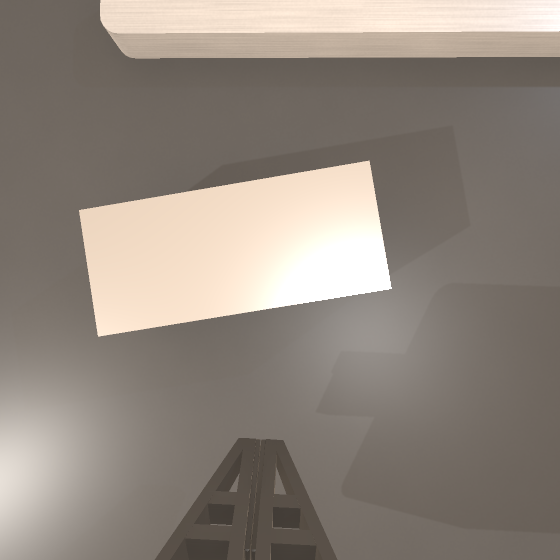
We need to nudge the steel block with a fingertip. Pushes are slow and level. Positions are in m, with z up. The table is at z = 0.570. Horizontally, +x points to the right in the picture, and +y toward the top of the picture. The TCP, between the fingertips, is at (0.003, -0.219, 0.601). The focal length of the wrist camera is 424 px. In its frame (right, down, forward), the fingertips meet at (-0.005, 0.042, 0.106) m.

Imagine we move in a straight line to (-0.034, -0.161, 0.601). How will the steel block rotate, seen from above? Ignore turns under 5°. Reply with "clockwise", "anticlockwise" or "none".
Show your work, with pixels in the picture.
The push goes from (261, 446) to (115, 213).
In the picture, it goes mostly up.
The center of mass is at (241, 255). Projected to the push's height, it's at (235, 250).
The push's line passes left of the center of mass.
Pushing up, left of the center of mass, turns it clockwise.
Answer: clockwise
